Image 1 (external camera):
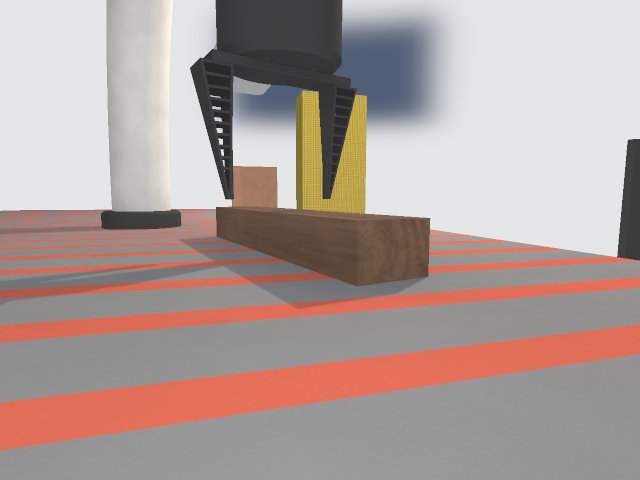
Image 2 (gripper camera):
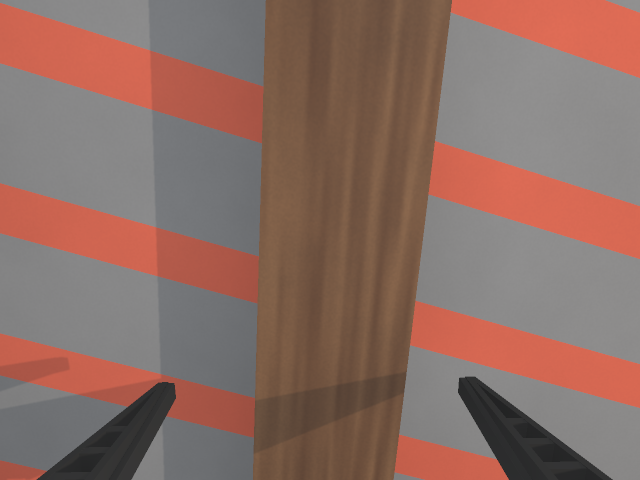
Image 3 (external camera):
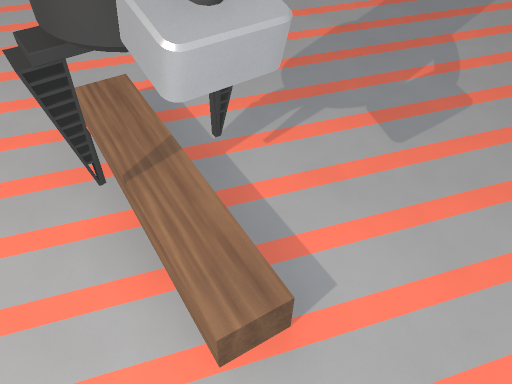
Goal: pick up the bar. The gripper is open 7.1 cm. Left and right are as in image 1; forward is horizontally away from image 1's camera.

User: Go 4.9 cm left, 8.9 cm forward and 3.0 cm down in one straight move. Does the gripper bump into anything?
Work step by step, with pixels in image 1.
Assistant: Path of the gripper's tip: (281, 199) to (238, 230)
Height above the table: 3.6 cm to 0.6 cm
Nothing is in the way.
Answer: No
